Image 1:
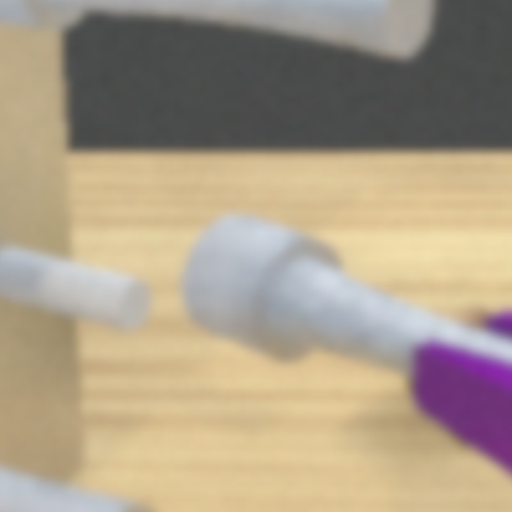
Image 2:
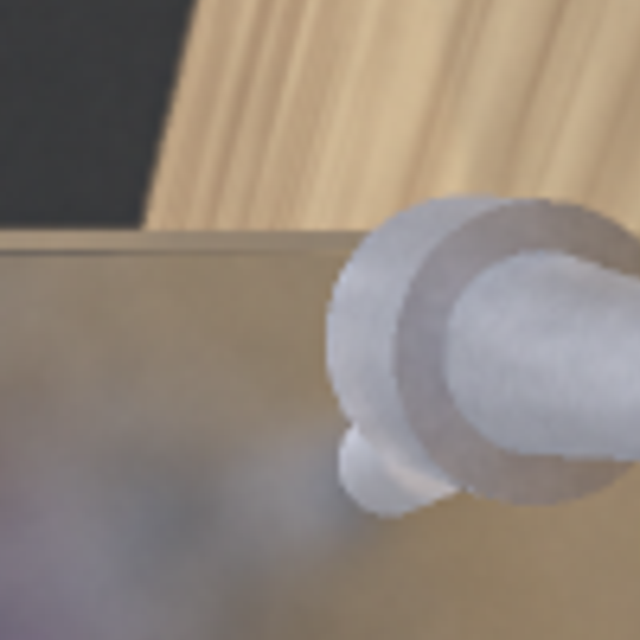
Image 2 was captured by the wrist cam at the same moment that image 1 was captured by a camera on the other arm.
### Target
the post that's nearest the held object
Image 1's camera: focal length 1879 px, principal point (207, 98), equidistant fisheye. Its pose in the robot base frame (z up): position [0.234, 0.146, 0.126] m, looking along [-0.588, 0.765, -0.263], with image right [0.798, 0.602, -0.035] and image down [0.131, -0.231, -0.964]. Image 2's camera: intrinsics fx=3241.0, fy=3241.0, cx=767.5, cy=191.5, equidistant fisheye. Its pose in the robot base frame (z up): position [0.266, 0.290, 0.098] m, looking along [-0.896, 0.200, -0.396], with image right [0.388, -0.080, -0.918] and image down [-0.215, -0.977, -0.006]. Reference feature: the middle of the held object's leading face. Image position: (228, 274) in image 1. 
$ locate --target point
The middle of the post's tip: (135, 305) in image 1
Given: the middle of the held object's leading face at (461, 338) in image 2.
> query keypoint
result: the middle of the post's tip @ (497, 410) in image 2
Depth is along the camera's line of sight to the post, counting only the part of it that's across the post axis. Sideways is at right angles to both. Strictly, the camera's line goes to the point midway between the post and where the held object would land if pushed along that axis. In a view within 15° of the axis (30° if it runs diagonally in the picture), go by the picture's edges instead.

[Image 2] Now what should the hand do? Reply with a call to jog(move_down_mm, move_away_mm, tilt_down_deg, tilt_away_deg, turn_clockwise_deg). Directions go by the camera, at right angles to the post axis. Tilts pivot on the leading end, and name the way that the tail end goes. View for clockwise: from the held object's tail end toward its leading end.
jog(4.5, 4.9, -12, 6, 0)
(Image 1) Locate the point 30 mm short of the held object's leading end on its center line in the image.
(402, 339)
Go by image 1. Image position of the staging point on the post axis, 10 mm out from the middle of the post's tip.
(197, 321)
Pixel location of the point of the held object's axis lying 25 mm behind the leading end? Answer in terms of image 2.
(626, 369)
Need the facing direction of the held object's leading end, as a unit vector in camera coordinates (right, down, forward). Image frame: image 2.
[-0.39, -0.02, 0.92]
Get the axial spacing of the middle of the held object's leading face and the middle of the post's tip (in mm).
13.6 mm
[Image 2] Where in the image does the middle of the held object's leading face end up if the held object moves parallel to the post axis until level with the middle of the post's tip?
(390, 379)
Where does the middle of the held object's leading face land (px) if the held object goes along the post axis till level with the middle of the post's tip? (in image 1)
(142, 254)
